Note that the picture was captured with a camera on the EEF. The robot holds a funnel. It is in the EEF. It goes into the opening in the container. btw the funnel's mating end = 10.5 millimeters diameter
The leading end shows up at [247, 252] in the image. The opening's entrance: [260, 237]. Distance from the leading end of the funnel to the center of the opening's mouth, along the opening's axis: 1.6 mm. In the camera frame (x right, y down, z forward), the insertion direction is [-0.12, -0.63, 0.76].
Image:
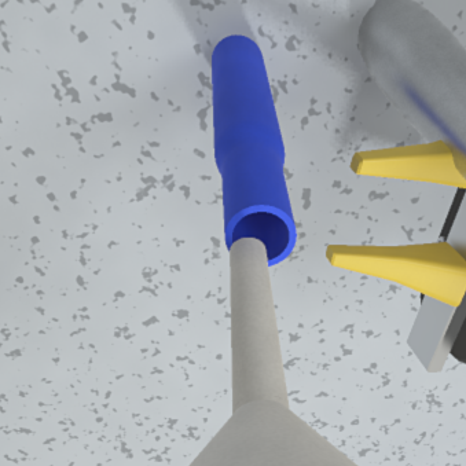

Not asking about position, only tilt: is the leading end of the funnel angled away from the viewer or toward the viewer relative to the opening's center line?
toward
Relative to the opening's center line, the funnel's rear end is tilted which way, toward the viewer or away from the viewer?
away
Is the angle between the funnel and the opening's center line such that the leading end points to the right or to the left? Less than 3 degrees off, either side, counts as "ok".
ok
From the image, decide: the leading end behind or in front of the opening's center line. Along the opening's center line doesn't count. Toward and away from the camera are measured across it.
behind
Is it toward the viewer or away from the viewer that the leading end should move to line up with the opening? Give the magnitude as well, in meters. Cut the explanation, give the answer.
0.003 m toward
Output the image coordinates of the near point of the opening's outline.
[258, 211]
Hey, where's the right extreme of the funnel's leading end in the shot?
[265, 250]
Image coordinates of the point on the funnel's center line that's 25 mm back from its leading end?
[254, 329]
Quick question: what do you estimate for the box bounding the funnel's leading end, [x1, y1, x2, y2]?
[229, 237, 265, 265]
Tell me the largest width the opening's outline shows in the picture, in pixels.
58
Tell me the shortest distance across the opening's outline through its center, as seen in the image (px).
50
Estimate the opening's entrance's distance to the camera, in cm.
15.0 cm
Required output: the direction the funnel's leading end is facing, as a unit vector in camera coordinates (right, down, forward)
[-0.12, -0.72, 0.69]
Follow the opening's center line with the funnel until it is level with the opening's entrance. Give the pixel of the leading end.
[247, 248]
